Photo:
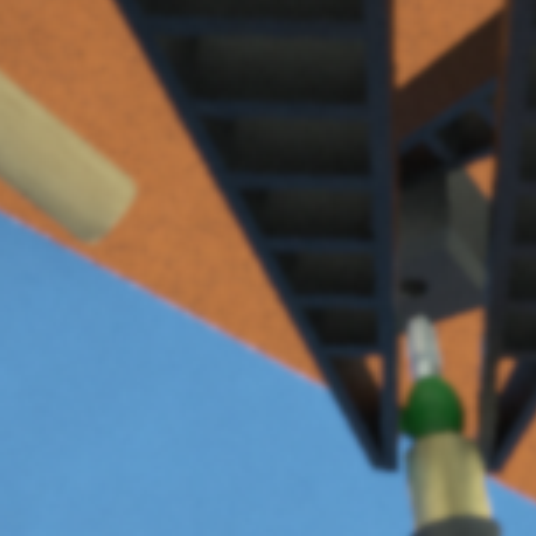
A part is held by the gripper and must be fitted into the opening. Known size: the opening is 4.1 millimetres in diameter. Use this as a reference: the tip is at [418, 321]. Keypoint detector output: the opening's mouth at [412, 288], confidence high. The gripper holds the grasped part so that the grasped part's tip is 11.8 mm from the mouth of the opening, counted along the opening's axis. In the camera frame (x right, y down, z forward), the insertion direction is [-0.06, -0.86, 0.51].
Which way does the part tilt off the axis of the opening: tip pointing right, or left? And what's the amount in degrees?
6° left

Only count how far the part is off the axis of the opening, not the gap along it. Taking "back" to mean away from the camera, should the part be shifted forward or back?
back

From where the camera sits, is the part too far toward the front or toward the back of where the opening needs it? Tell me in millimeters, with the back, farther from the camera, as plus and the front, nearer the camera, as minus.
-9.0 mm

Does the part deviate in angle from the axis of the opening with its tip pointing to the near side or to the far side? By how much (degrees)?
0°

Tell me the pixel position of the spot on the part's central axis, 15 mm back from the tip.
[436, 428]

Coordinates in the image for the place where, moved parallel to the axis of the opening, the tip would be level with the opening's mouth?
[414, 244]

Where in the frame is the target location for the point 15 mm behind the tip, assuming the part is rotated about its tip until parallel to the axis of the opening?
[423, 429]
